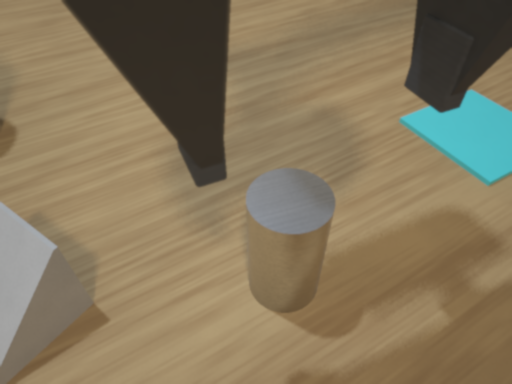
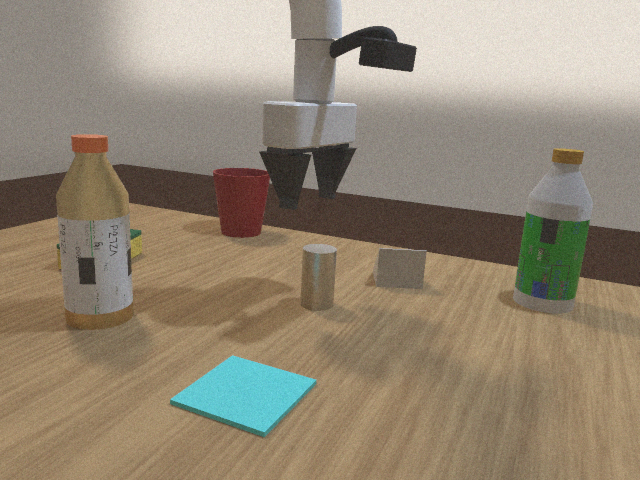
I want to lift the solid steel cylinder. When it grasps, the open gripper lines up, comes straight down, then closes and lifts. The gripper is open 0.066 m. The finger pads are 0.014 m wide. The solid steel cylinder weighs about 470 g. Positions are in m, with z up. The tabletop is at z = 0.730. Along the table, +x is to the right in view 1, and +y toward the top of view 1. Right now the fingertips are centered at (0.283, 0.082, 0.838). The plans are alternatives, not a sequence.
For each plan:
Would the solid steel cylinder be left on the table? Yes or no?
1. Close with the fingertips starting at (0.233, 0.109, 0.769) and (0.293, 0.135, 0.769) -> Yes
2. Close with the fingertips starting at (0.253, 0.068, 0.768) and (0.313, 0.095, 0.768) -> No
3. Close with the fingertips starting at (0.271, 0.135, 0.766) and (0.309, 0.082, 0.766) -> No
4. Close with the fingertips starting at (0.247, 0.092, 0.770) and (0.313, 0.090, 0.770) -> No
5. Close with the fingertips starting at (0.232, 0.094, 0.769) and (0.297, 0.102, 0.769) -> No
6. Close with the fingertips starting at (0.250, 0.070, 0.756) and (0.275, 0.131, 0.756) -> No
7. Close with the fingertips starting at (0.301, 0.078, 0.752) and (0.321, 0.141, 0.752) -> Yes
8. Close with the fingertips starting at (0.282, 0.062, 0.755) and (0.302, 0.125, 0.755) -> No
